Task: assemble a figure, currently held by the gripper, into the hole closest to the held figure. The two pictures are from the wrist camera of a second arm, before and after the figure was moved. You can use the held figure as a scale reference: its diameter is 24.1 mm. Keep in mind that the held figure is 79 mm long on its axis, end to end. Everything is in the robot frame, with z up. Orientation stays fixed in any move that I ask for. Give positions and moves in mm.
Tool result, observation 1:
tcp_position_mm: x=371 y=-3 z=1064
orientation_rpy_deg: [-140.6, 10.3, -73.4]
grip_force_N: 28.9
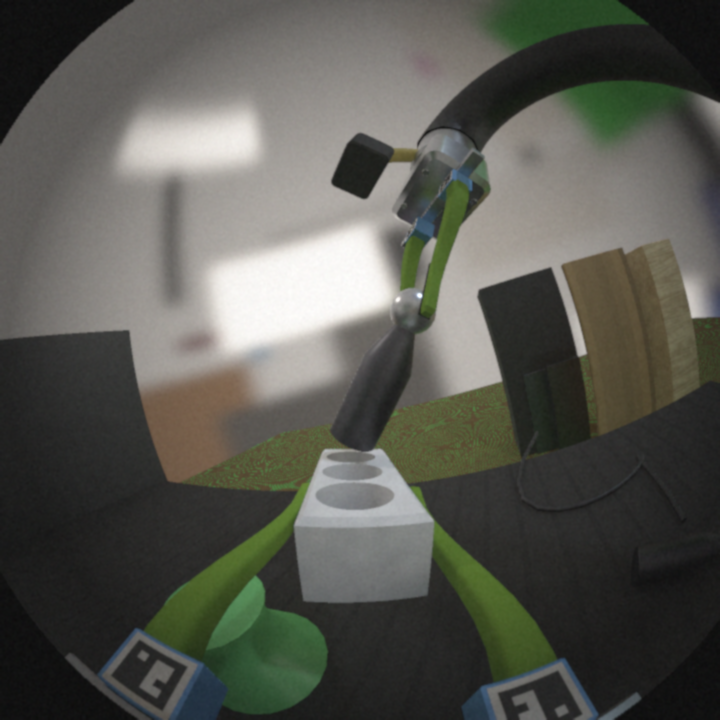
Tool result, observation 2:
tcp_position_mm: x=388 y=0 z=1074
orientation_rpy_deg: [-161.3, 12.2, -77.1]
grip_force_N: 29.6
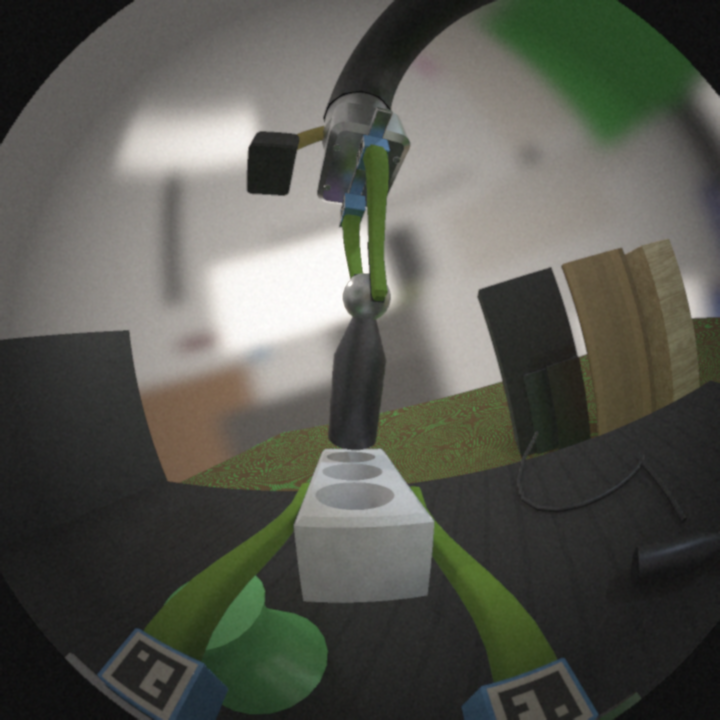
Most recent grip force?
29.6 N
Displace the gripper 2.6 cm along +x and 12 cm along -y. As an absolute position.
x=414 y=-120 z=1074
